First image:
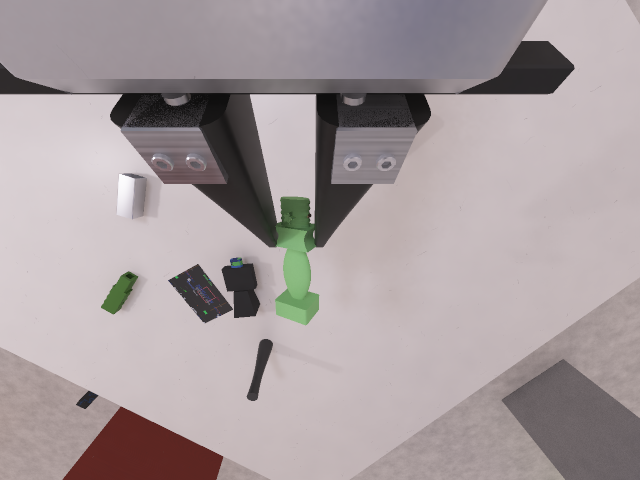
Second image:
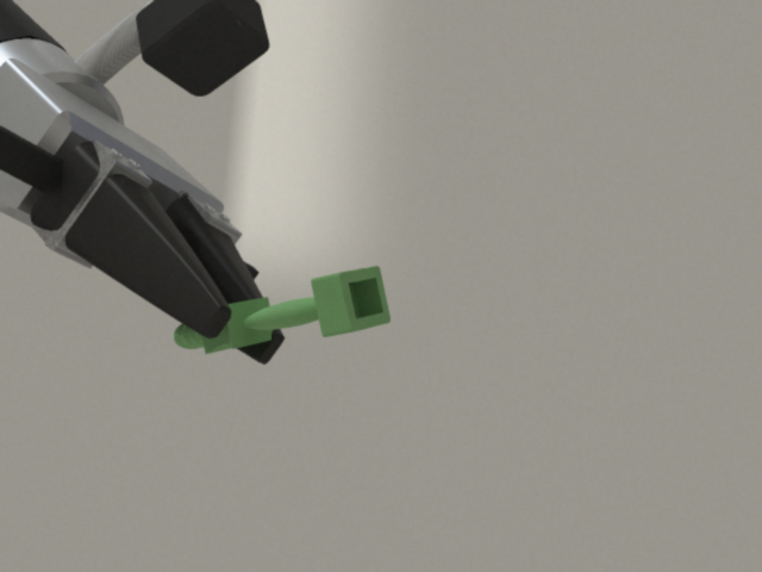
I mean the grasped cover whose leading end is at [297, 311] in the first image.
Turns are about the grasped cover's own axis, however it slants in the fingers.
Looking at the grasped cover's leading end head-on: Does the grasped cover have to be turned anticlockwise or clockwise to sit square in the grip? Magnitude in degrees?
Clockwise, 27 degrees
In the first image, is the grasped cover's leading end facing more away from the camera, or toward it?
Away
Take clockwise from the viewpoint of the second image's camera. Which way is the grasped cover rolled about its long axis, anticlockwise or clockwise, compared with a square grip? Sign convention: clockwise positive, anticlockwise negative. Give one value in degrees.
-27
